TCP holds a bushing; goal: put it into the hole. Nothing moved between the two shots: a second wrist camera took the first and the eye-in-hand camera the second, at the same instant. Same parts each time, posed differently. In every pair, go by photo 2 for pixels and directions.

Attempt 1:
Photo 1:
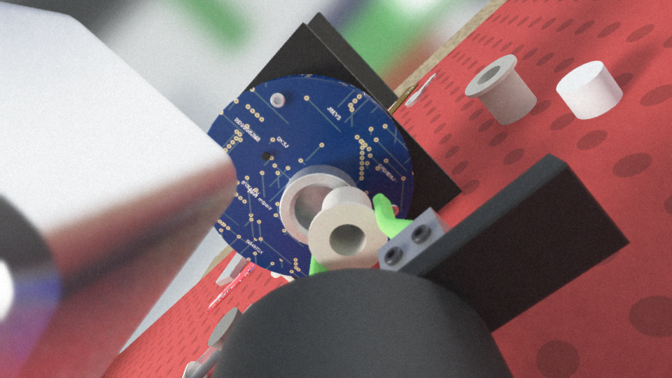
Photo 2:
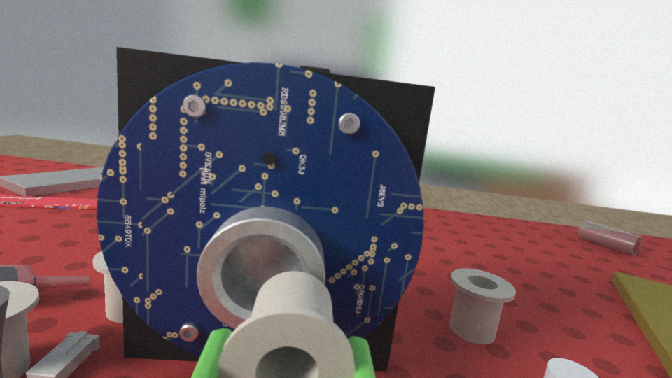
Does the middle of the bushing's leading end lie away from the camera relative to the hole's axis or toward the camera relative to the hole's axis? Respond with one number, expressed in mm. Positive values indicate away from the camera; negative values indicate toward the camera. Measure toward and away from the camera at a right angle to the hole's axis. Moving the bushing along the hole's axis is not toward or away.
5.5
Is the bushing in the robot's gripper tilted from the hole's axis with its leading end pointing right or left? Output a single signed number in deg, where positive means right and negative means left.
0
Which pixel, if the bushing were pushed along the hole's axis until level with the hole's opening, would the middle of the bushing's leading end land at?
(294, 303)

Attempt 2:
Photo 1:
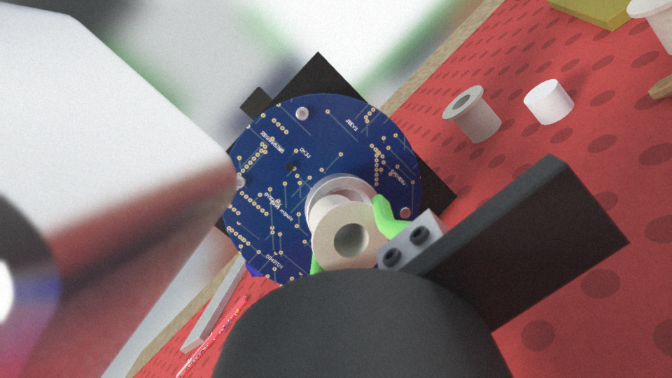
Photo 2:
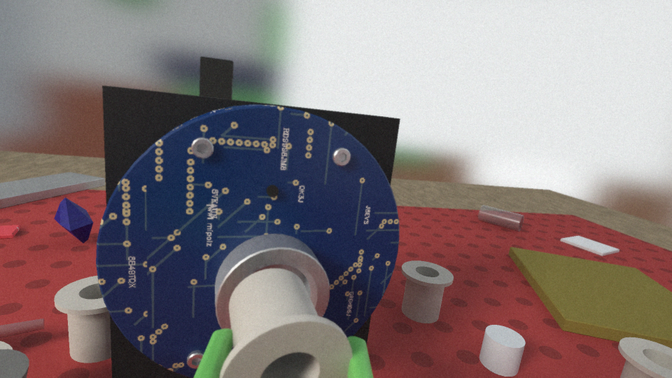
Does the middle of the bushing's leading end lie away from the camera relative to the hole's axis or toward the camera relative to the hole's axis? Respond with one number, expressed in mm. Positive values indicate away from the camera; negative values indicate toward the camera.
-6.7
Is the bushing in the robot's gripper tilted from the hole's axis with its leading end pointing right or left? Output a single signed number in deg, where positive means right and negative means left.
0
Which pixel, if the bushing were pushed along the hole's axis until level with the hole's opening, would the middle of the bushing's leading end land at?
(263, 284)
